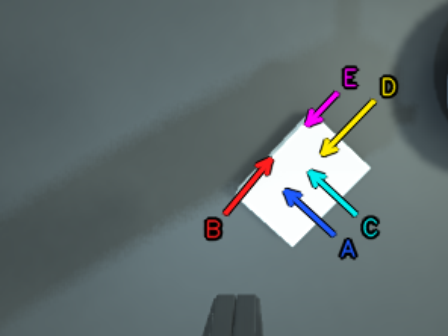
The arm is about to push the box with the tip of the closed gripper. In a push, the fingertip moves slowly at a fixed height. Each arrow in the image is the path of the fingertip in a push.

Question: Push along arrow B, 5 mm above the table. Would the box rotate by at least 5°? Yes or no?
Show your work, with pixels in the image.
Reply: The push goes from [226, 213] to [269, 160].
In the image, it goes mostly up.
The center of mass is at [301, 178].
The push's line passes left of the center of mass.
Pushing up, left of the center of mass, turns it clockwise.
Answer: Yes
